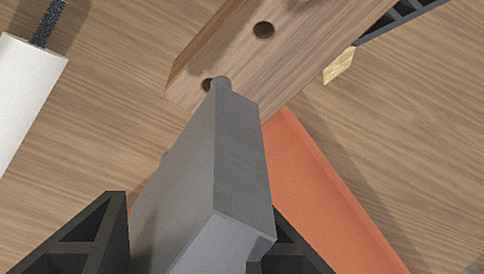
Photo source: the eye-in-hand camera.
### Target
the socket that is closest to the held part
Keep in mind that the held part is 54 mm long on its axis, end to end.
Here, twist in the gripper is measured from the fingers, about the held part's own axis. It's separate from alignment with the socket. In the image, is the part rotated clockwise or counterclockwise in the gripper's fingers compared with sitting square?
clockwise
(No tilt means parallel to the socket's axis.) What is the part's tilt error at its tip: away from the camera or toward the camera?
The tip is off by 9° away from the camera.
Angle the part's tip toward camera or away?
toward
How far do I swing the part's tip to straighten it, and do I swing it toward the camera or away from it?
9°, toward the camera
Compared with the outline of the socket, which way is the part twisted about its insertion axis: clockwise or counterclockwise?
It's twisted counterclockwise.
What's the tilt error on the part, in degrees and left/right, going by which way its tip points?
4° left
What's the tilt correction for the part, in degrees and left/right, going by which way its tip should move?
4° right
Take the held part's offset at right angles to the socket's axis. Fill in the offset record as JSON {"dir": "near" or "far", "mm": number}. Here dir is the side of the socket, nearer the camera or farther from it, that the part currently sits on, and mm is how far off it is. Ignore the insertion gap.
{"dir": "far", "mm": 5}
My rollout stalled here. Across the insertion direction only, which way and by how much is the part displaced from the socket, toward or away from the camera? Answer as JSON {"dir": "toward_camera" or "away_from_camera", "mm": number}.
{"dir": "away_from_camera", "mm": 5}
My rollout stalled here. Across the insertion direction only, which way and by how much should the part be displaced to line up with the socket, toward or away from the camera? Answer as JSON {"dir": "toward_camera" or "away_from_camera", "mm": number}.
{"dir": "toward_camera", "mm": 5}
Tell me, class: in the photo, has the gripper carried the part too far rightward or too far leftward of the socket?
It has carried it too far leftward.
